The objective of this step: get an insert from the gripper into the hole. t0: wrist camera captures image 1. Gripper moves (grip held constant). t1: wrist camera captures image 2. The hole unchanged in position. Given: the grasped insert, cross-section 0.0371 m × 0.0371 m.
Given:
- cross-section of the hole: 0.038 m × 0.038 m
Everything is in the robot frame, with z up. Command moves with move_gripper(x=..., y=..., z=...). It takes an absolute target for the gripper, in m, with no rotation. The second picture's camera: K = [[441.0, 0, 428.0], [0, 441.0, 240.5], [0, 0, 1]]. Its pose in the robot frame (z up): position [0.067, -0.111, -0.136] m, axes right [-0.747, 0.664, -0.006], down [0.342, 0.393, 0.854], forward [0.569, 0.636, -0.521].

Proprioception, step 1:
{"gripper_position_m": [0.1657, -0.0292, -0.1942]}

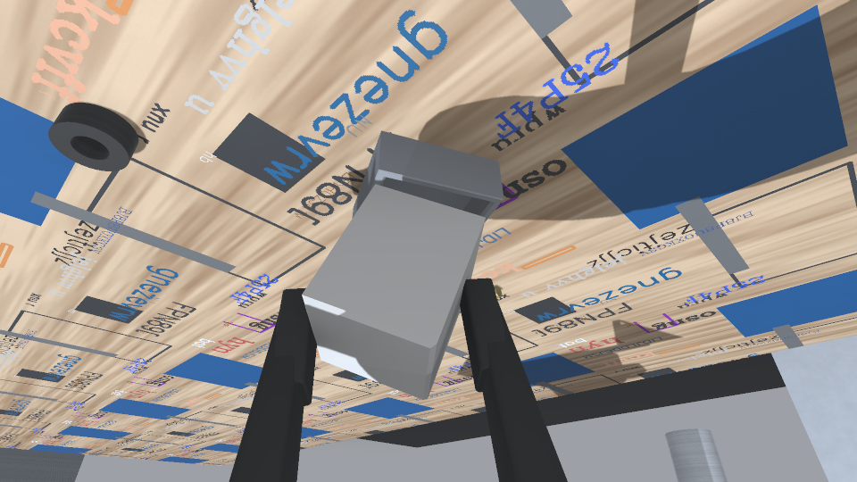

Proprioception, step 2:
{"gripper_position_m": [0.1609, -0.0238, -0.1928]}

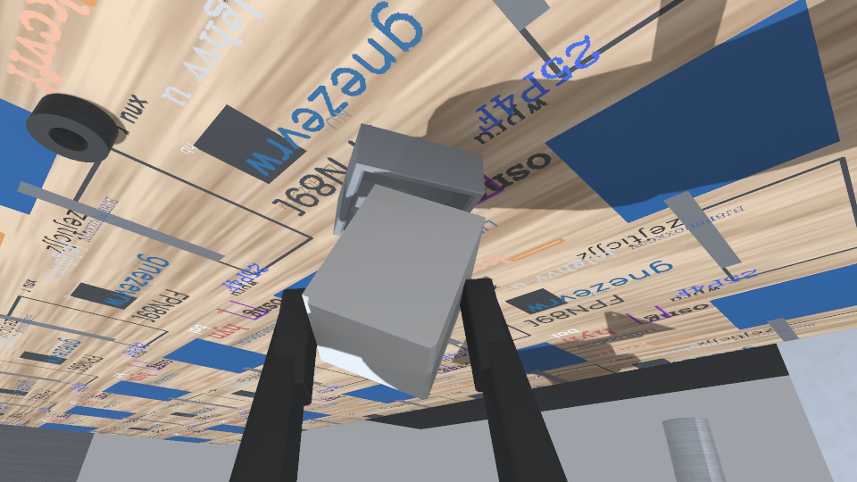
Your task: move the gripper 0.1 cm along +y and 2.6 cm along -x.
move_gripper(x=0.1349, y=-0.0228, z=-0.1928)
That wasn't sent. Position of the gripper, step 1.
[0.1657, -0.0292, -0.1942]
